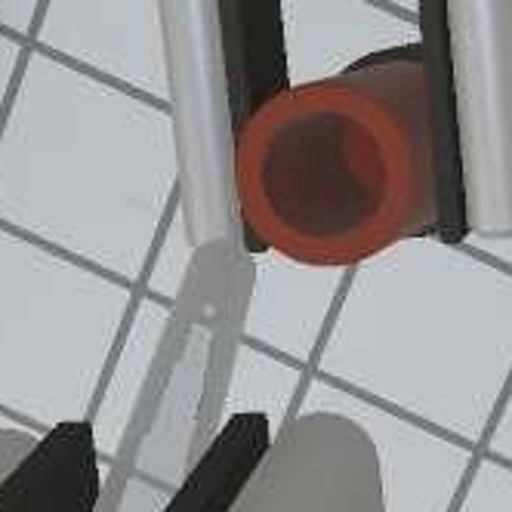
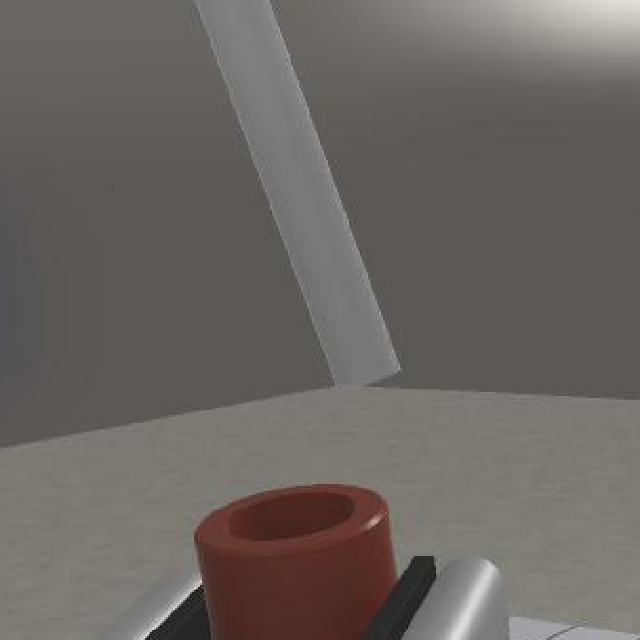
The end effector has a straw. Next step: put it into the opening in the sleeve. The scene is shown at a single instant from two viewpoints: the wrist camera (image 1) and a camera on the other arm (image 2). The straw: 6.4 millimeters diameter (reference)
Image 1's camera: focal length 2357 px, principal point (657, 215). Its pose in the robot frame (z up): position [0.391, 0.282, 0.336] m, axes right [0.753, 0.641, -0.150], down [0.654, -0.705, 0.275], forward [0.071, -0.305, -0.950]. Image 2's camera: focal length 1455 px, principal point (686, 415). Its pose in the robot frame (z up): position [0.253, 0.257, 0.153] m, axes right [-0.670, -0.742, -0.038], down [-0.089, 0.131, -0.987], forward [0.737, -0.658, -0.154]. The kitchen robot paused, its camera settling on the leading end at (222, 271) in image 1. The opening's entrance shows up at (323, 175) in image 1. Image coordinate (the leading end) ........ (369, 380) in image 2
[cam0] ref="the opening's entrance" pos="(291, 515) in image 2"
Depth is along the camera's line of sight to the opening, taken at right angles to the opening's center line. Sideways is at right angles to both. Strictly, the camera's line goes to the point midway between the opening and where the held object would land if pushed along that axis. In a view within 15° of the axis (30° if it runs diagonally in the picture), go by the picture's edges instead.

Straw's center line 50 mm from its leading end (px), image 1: (172, 428)
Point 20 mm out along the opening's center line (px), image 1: (261, 199)
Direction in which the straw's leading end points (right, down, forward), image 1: [-0.11, -0.20, 0.97]
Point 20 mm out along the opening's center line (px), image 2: (258, 312)
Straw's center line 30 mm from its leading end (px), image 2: (261, 81)
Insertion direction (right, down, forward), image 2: [0.07, 0.95, 0.30]
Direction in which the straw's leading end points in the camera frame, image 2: [0.30, 0.94, 0.19]
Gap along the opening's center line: 10.9 mm
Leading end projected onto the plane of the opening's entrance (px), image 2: (384, 484)
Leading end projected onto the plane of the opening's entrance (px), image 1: (257, 255)

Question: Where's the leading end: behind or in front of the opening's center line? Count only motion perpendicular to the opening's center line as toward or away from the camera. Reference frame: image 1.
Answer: Behind

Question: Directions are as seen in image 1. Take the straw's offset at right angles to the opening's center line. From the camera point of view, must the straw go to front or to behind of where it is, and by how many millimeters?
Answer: To front, 9.4 mm

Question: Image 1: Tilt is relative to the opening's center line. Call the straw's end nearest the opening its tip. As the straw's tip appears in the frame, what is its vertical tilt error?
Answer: Tip tilted up

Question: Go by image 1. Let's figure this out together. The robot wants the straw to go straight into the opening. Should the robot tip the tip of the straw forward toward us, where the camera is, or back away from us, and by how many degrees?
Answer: Forward toward us, 11.2 degrees.

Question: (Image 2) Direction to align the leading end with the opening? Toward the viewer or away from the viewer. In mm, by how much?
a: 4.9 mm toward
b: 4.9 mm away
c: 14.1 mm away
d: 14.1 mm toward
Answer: a

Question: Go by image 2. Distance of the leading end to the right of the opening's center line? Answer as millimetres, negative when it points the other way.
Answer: 9.2

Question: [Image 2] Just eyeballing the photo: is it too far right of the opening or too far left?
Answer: It's too far right.
